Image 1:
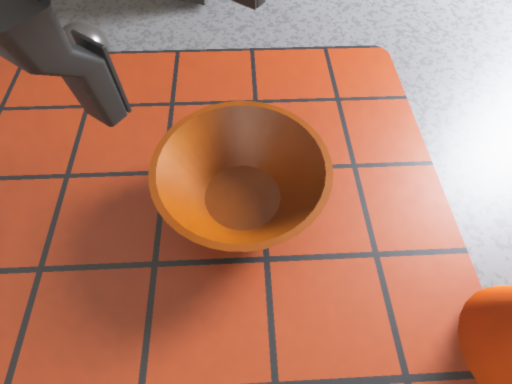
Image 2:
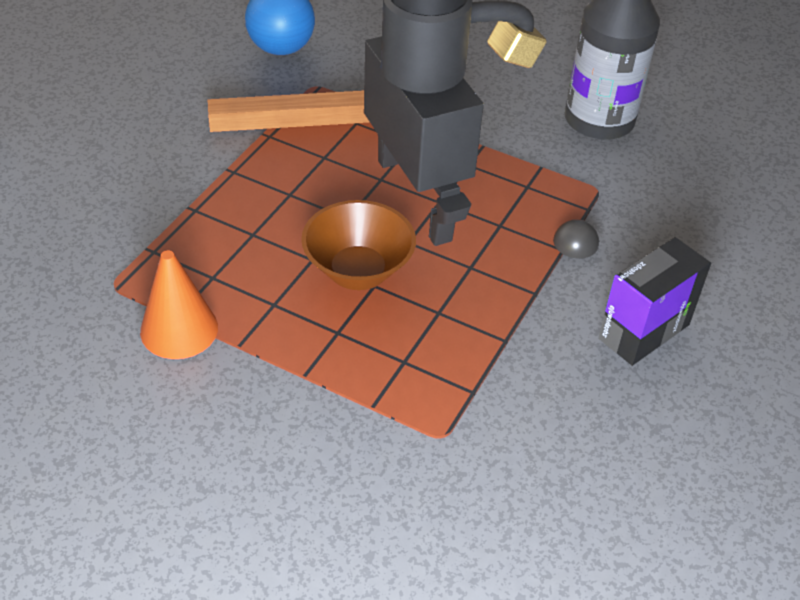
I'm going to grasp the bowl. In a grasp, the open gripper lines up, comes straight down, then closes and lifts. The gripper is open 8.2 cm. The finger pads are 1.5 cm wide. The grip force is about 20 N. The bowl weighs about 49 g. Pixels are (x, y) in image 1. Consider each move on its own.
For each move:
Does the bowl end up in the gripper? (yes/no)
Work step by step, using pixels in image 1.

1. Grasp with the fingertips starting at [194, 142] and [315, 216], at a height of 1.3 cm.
Way in: a finger hits the bowl at [179, 126].
Answer: no

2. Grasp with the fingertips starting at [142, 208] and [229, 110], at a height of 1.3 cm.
Way in: clear.
The fingers overlap it by 2.0 cm from their tips.
They meet a corner or a slope.
That's too steep for friction to hold.
Answer: no
